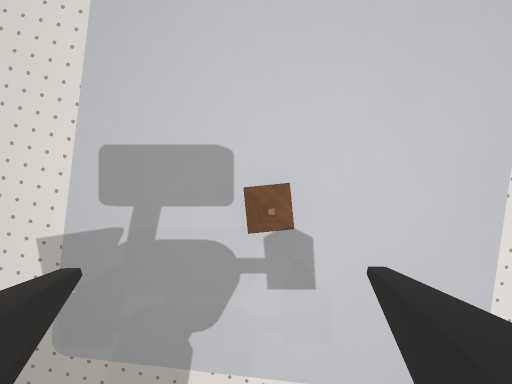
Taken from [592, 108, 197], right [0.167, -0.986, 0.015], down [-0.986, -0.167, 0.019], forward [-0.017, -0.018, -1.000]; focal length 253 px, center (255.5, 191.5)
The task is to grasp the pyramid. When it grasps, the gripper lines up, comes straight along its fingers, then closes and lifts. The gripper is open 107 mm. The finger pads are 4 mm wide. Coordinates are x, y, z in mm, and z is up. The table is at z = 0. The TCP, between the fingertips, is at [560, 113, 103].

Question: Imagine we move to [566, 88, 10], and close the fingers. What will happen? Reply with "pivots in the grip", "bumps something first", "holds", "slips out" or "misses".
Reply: slips out
